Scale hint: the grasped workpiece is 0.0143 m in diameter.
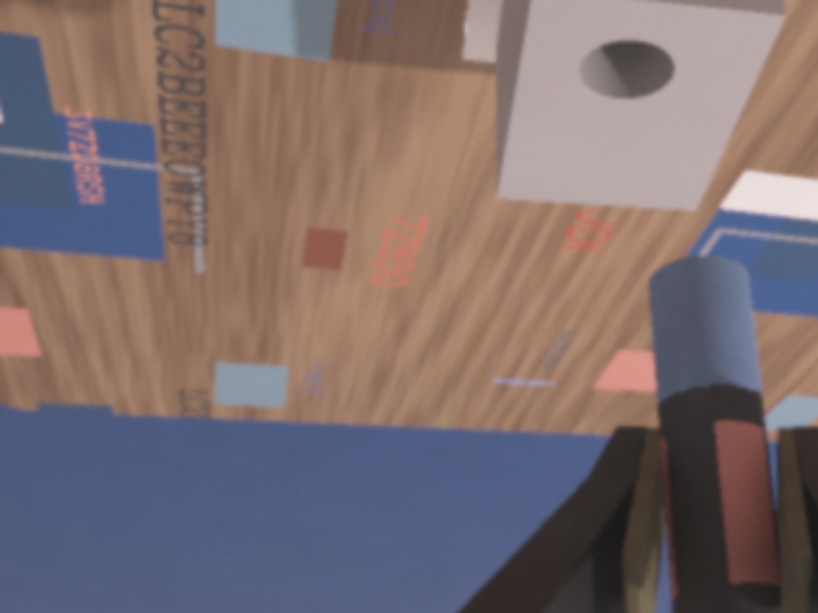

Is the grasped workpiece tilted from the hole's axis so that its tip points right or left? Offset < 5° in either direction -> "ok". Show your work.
Tip at [698, 278]
30 mm back along its center line: [717, 480]
If it were straight, that would be at [716, 482]
The difference has a component of 1.2 px right
At about 7.66 px/mm, that's 1.2 / 7.66 = 0.2 mm
Its tail end leans asin(0.2 / 30) = 0° that way
Answer: ok
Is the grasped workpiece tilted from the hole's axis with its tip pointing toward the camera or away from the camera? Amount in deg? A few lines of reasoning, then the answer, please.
Tip at [698, 278]
30 mm back along its center line: [717, 480]
If it were straight, that would be at [716, 482]
The difference has a component of 1.1 px toward the camera
At about 2.3 px/mm, that's 1.1 / 2.3 = 0.5 mm
Its tail end leans asin(0.5 / 30) = 1° that way, so its tip points away from the camera
Answer: 1° away
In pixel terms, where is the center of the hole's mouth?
[627, 70]
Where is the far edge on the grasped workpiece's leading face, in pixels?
[698, 301]
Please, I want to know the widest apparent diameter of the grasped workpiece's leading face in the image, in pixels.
100
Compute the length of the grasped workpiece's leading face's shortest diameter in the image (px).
47
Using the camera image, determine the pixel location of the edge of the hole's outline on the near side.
[624, 40]
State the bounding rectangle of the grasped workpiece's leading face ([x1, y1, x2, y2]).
[648, 253, 747, 301]
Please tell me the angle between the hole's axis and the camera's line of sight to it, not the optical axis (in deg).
53
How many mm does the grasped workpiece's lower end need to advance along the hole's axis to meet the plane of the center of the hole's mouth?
36.0 mm
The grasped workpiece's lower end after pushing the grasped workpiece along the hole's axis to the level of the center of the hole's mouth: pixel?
[679, 74]
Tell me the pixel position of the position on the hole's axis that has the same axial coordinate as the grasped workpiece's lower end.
[640, 277]
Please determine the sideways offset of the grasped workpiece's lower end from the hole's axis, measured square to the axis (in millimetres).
8.3
